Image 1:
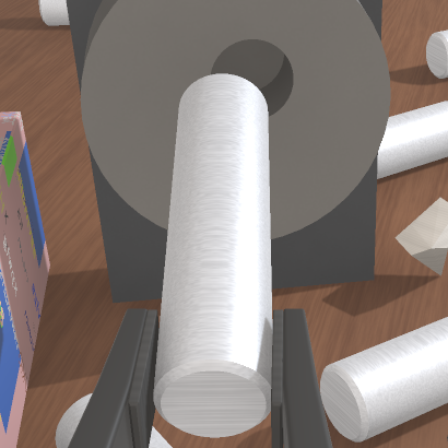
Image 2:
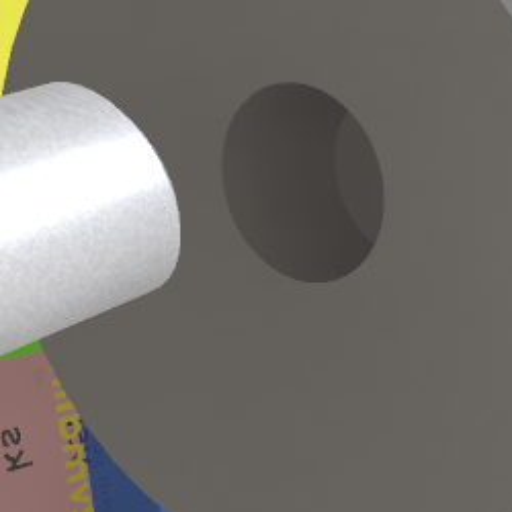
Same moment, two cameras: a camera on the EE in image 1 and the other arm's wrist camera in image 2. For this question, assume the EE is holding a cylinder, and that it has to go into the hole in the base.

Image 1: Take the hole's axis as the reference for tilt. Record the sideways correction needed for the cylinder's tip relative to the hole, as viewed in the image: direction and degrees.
Left, 7.4°

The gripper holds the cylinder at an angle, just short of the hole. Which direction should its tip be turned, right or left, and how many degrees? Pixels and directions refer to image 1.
Left, 7.4 degrees

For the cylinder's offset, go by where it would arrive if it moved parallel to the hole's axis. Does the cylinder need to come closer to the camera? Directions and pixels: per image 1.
No.

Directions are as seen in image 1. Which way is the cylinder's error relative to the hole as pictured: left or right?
Left

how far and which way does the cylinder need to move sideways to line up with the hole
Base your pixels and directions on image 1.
8.4 mm right

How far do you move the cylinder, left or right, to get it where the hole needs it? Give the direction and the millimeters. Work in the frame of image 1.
8.4 mm right

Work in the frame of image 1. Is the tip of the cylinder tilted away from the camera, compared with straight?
No

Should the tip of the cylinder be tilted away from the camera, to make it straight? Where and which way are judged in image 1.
Yes

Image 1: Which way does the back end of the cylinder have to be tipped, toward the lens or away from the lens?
Toward the lens
